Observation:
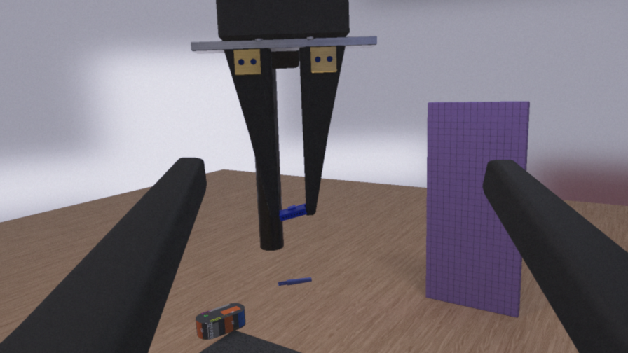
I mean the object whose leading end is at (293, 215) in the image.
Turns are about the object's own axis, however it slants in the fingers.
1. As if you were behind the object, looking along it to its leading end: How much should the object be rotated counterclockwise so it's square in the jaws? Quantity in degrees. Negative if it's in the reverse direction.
12.9
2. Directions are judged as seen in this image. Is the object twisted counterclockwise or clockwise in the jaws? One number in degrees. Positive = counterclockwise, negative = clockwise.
12.9
